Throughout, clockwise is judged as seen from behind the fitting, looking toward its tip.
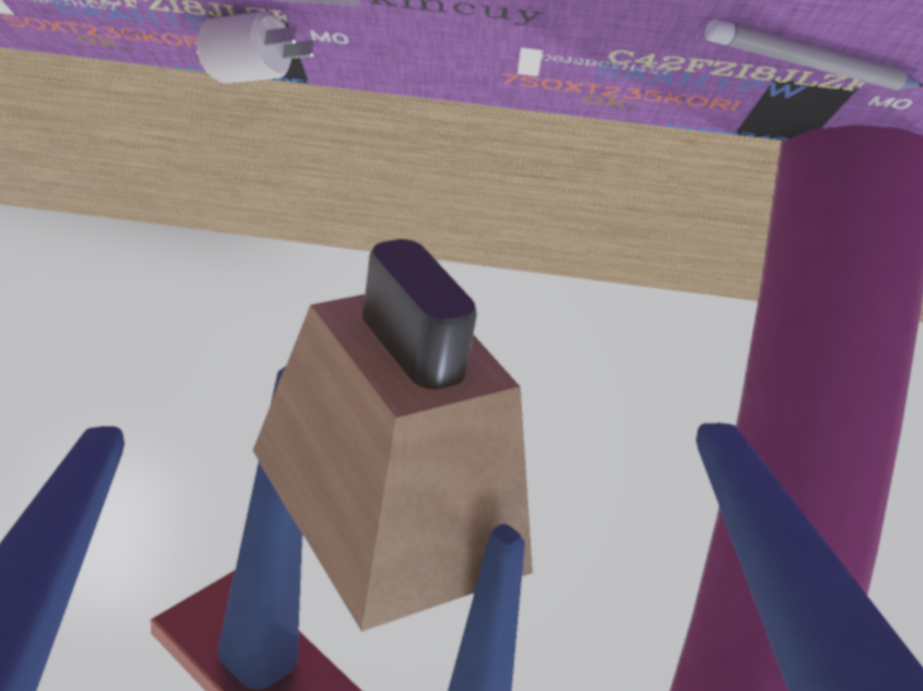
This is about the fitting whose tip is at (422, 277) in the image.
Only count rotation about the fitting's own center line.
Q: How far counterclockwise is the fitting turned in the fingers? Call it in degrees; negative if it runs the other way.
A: +16
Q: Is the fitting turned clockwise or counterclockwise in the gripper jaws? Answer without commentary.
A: counterclockwise
